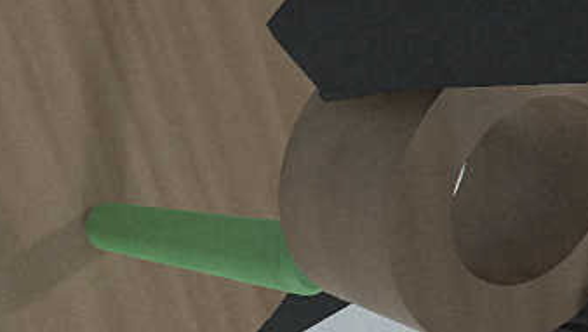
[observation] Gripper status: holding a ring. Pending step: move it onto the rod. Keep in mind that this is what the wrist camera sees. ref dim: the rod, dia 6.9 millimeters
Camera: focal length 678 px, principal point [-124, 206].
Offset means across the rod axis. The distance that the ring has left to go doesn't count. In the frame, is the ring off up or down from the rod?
up
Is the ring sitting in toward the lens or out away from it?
in
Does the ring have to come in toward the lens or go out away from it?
out
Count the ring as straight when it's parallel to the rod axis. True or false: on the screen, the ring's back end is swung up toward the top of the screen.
False
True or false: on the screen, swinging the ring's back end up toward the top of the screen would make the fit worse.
False
